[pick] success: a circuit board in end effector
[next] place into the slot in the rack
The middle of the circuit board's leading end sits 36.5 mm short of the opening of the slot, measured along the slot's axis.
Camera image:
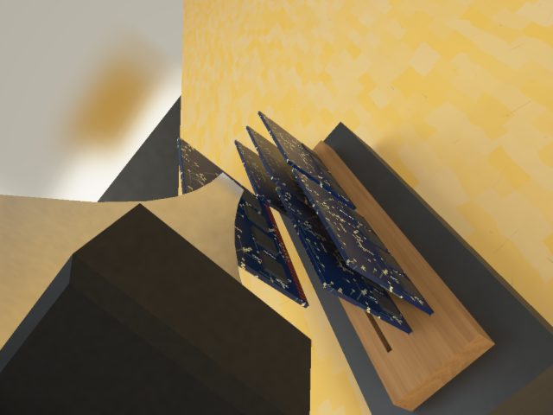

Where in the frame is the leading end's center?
x=285, y=250

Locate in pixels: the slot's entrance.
x=356, y=292

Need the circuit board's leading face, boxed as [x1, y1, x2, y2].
[267, 207, 308, 306]

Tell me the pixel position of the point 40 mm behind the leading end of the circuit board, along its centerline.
x=205, y=193

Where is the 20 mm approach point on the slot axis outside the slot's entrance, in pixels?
x=323, y=274

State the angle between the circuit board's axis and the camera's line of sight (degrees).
53.6°

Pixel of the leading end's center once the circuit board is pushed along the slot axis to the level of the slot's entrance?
x=347, y=285

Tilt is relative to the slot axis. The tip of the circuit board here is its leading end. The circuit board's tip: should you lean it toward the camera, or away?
toward

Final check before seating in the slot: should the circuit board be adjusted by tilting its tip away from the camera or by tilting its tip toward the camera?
It should be adjusted by tilting its tip 1.9° toward the camera.

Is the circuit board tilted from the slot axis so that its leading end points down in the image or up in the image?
down

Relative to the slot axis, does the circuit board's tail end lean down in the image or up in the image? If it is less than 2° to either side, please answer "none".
up

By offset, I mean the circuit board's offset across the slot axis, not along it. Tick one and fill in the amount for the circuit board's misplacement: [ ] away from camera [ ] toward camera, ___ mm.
Away from camera, 6.6 mm
